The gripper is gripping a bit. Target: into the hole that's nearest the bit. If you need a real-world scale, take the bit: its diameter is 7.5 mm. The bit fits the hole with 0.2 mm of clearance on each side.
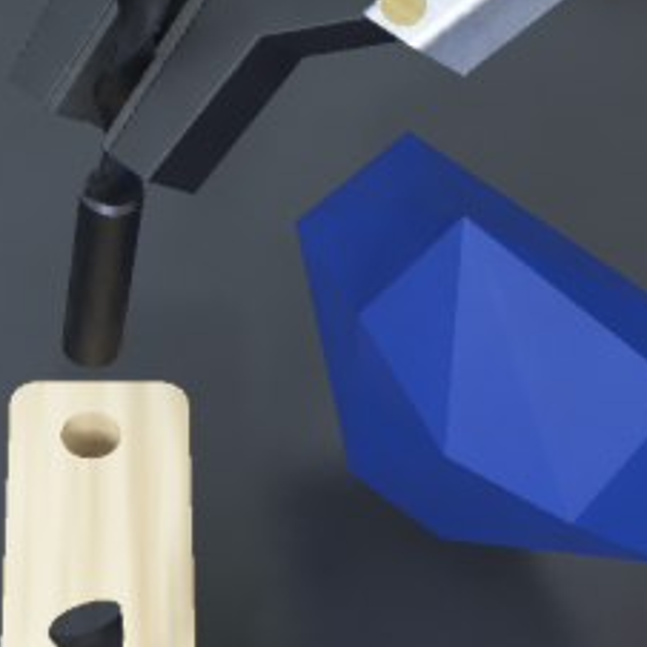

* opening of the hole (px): [91, 435]
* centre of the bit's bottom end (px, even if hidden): [90, 347]
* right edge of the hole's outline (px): [121, 434]
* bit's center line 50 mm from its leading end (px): [128, 70]
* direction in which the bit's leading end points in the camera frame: [-0.09, 0.61, 0.78]
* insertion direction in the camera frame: [0.00, 0.67, 0.74]
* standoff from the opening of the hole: 17.1 mm
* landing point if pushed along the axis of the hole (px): [91, 435]
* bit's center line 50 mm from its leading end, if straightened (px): [89, 45]
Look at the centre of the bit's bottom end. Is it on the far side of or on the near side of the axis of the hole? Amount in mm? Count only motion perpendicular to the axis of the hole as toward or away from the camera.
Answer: near side, 0.1 mm
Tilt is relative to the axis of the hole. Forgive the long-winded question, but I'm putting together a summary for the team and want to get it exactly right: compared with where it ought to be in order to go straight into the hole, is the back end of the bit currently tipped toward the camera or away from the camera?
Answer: Toward
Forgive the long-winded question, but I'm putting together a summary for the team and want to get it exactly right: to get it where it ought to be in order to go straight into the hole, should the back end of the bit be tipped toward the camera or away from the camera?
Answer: Away
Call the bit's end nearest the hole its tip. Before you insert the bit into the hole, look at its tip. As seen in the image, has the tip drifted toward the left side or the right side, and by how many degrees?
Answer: The left side, 5 degrees
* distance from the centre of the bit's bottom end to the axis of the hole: 0.1 mm
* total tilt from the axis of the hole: 7°
